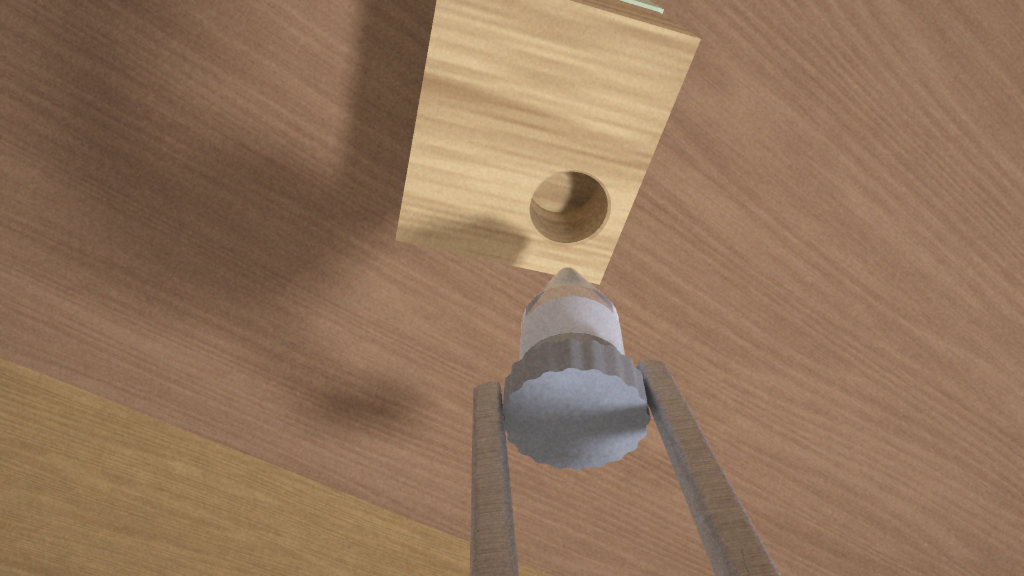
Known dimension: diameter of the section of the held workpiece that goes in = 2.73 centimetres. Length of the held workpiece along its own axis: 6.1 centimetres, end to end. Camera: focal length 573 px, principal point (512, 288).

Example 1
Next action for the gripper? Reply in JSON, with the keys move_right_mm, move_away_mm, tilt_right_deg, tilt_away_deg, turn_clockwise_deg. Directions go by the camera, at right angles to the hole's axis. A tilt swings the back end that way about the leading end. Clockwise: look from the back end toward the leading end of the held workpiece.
{"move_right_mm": 5.0, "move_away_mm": -6.8, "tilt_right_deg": 4, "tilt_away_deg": -1, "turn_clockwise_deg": 0}
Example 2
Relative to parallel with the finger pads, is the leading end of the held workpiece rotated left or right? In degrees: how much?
7.7° right
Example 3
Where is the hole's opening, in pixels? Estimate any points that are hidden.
(569, 209)
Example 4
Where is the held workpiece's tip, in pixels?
(567, 276)
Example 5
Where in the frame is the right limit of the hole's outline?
(607, 201)
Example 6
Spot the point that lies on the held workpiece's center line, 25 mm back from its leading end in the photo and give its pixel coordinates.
(570, 325)
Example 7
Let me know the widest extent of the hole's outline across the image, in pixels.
79
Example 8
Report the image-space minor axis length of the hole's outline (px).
70
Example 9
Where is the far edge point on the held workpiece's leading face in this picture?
(569, 285)
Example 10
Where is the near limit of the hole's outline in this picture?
(561, 173)
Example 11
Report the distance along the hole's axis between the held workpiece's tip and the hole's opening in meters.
0.0321 m
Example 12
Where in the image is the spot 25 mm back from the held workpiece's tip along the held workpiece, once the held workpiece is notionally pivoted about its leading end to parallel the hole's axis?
(576, 323)
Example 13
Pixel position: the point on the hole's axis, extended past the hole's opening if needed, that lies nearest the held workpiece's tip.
(579, 255)
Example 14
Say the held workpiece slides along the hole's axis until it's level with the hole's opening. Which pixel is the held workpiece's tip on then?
(558, 229)
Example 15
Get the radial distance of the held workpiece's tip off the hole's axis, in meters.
0.0084
